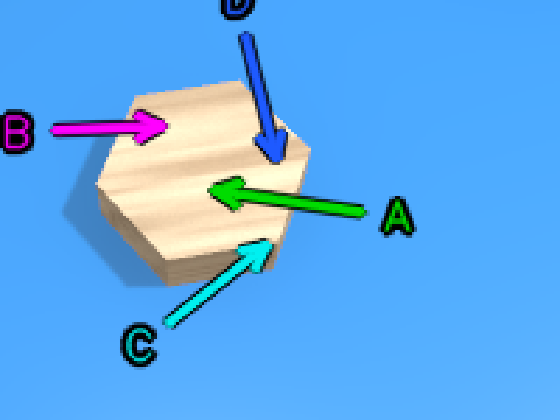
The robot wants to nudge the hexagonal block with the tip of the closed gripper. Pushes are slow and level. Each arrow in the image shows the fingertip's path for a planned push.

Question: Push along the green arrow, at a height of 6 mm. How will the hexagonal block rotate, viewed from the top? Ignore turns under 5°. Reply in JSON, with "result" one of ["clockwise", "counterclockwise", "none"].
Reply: {"result": "none"}
